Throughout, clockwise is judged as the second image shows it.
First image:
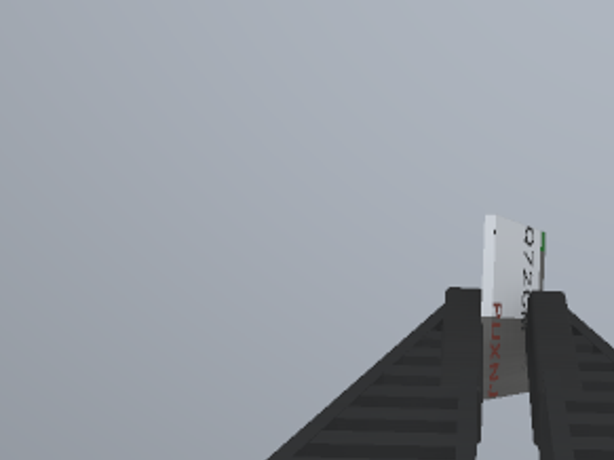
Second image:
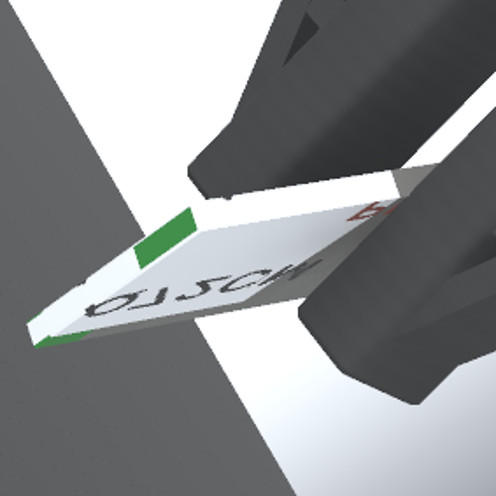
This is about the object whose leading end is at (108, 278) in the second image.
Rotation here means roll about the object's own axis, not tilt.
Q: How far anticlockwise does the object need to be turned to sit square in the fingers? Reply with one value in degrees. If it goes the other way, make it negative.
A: 27
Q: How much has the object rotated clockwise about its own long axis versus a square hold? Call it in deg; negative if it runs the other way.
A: 27
